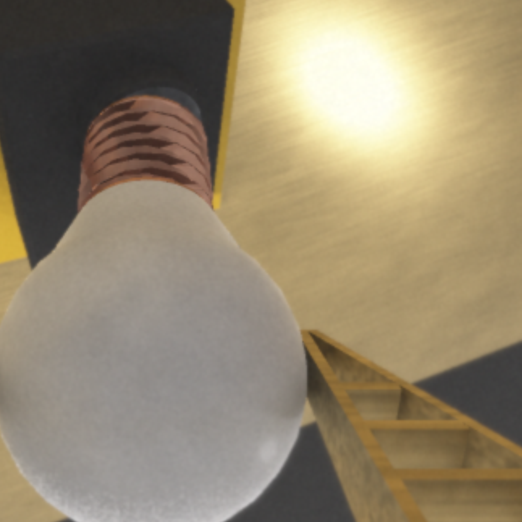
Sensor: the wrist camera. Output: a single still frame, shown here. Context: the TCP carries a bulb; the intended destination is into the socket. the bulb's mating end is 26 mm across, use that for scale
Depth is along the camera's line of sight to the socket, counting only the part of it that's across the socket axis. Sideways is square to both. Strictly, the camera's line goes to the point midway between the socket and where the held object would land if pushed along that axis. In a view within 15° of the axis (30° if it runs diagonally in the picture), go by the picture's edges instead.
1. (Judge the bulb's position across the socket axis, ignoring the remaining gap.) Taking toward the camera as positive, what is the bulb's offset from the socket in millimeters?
8.0 mm
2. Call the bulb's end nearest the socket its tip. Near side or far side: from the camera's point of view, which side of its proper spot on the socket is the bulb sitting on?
Near side
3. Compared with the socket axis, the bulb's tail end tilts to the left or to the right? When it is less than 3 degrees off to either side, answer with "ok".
Left
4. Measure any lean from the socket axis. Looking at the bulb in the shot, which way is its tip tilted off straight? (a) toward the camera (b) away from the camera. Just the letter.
b
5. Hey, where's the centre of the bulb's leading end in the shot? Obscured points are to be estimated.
(145, 144)
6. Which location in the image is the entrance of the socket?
(147, 137)
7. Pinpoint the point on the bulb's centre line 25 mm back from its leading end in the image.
(146, 230)
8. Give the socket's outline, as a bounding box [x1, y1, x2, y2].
[91, 87, 201, 182]
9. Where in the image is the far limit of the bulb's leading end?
(164, 183)
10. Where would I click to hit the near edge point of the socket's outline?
(125, 96)
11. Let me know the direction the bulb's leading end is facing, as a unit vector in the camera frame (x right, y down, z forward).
[0.00, -0.75, 0.66]
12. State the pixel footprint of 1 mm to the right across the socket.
4.4
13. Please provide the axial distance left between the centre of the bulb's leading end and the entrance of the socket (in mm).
10.0
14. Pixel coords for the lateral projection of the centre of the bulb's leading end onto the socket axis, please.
(162, 165)
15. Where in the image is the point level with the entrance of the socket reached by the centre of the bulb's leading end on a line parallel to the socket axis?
(129, 116)
